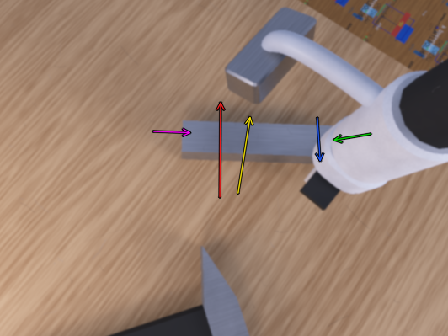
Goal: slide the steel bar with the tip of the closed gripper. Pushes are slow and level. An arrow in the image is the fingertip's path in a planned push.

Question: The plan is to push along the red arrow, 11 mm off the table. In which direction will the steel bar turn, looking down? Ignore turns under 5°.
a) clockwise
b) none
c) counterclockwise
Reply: a
